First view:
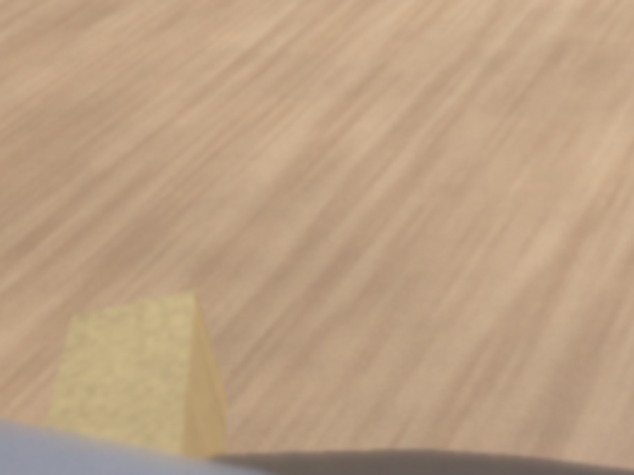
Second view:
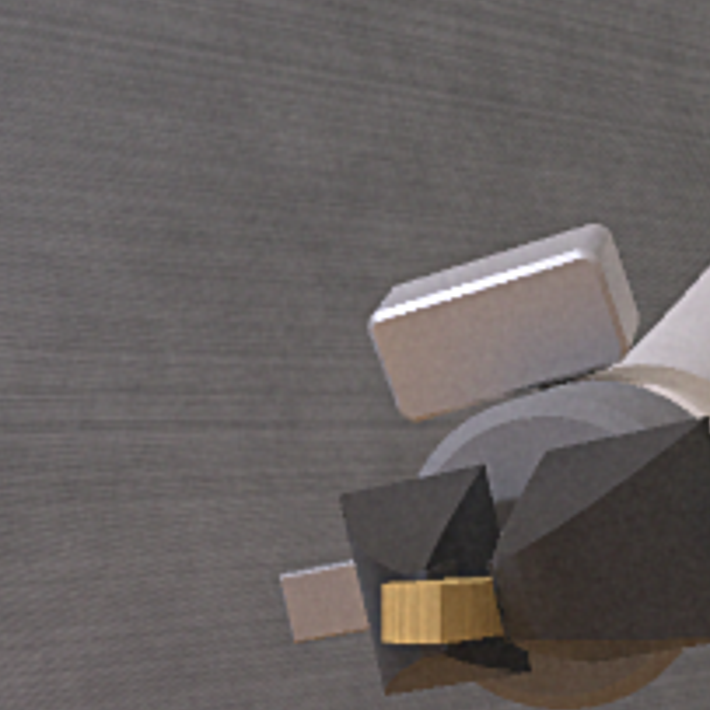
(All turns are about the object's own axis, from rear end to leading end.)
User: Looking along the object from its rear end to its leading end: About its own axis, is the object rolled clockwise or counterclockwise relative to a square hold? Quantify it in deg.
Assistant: 11 deg counterclockwise
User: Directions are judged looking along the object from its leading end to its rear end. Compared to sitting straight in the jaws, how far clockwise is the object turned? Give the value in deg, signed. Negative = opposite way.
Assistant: 11
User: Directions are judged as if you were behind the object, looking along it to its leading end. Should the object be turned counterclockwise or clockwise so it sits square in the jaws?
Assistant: Clockwise
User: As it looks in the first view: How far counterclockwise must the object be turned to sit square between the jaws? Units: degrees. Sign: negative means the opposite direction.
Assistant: -11
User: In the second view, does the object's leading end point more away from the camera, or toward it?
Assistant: Toward
